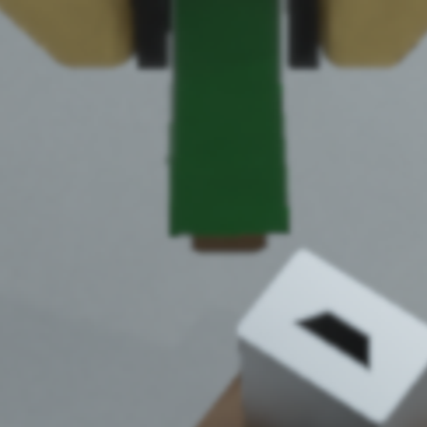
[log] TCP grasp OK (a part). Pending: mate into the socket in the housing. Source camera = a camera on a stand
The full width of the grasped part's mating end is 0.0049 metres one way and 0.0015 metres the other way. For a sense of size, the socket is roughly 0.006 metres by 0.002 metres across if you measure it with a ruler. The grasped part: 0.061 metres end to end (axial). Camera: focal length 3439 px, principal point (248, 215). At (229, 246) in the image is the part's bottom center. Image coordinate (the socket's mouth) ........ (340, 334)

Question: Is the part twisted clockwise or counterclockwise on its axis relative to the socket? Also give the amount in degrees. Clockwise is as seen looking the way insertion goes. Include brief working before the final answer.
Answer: Across its bottom, its midline runs from (202, 247) to (255, 245)
Matched to the socket, that would run from (207, 232) to (250, 260)
So it's rolled about 38° counterclockwise
=> counterclockwise, 38°

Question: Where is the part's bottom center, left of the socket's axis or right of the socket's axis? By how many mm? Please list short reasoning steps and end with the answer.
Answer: Bottom at (229, 246), socket at (340, 334)
Gap along the axis ≈ 5.4 mm
Pushed straight in, it lands at (231, 284)
Its miss has a component of 107.3 px left
Scale that way ≈ 15.23 px/mm
Offset = 107.3 / 15.23 = 7.0 mm
=> left, 7.0 mm

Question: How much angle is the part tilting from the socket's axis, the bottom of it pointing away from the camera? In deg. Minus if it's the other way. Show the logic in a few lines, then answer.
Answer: If it were straight, the part would be seen about 28° from end-on
It's seen about 28° from end-on
Its back end leans 28 - 28 = 0°
=> 0

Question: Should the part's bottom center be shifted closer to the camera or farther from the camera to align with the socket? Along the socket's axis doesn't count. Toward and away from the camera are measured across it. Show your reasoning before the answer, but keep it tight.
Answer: Bottom at (229, 246), socket at (340, 334)
Gap along the axis ≈ 5.4 mm
Pushed straight in, it lands at (231, 284)
Its miss has a component of 53.6 px farther from the camera
Scale that way ≈ 13.59 px/mm
Offset = 53.6 / 13.59 = 3.9 mm
=> closer
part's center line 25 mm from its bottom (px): (226, 43)
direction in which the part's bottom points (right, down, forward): [0.00, 0.48, 0.88]
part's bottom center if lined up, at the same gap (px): (340, 297)
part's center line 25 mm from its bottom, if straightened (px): (216, 45)
